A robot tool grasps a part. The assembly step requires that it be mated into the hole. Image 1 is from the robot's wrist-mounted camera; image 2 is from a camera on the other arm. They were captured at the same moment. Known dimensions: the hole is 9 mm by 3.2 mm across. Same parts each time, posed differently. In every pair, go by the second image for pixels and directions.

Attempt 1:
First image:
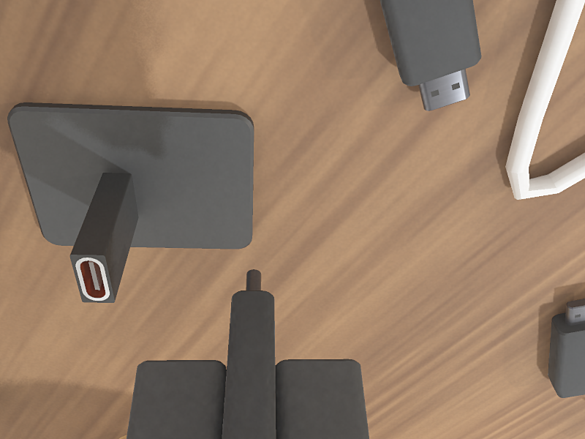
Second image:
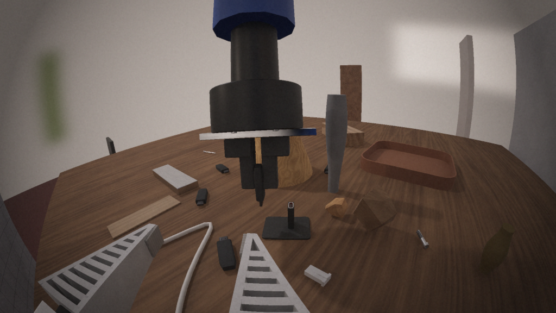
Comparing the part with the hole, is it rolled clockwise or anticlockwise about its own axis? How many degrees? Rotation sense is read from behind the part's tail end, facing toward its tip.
0 degrees

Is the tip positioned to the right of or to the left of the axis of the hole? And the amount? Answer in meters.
0.0267 m left

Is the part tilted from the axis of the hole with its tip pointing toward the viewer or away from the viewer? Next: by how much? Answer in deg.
0 degrees

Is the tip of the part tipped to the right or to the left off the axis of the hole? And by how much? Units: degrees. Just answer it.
0 degrees
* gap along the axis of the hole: 0.0001 m

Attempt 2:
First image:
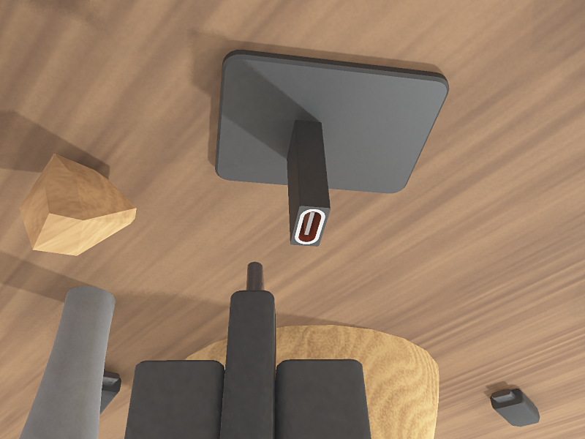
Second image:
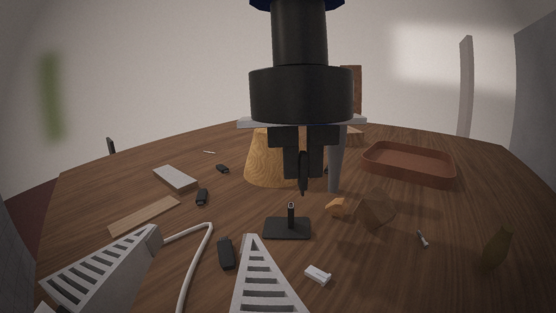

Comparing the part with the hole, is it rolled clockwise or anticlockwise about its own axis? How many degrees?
10 degrees anticlockwise

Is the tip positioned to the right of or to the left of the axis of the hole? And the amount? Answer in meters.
0.0099 m right

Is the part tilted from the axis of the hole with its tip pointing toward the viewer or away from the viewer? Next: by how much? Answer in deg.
0 degrees

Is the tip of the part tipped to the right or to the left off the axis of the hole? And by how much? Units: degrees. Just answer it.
2 degrees left
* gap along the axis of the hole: 0.0118 m

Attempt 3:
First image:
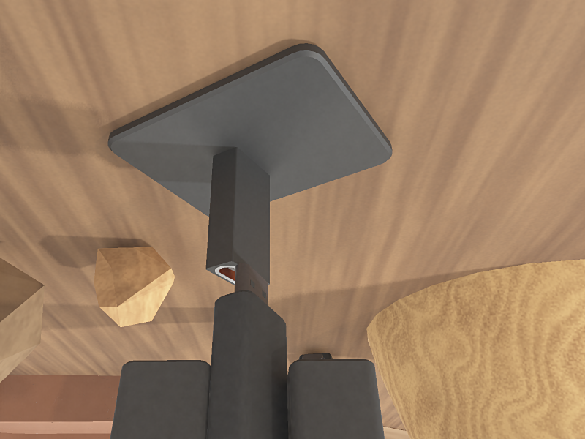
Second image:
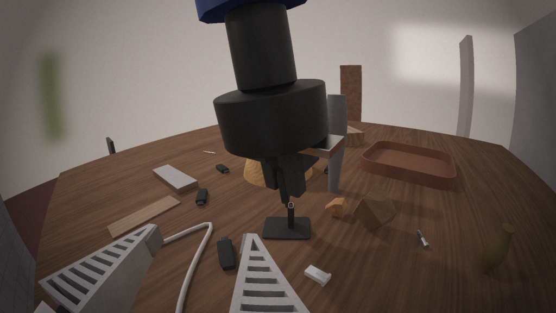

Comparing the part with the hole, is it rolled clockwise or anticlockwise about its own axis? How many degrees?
3 degrees clockwise

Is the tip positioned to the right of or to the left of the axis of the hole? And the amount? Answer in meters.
0.0034 m left

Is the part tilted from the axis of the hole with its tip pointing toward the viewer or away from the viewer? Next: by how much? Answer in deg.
8 degrees away

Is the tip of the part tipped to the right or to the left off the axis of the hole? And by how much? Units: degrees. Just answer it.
6 degrees right
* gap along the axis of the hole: 0.0007 m

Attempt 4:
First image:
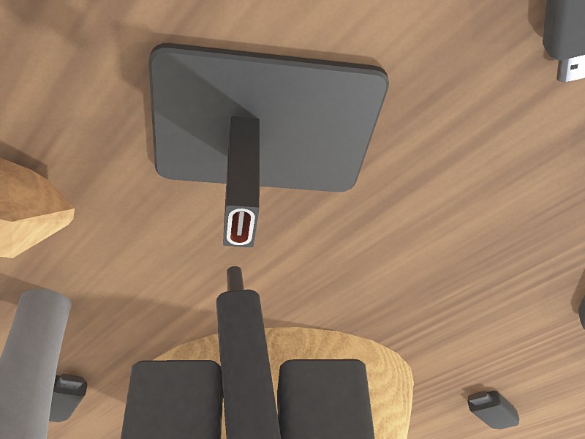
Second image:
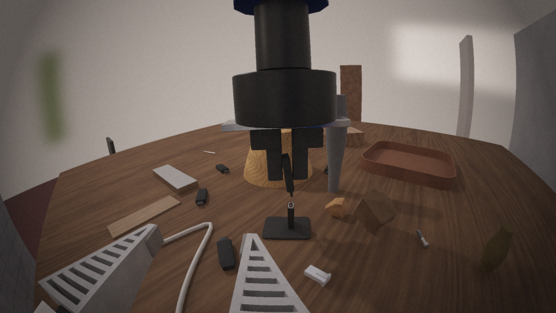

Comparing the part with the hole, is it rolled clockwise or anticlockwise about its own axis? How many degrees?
4 degrees anticlockwise

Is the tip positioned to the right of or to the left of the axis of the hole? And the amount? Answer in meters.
0.0007 m right

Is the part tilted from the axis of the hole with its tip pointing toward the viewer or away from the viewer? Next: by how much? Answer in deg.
7 degrees away

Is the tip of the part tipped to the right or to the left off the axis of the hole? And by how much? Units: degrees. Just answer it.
6 degrees right
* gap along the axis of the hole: 0.0098 m
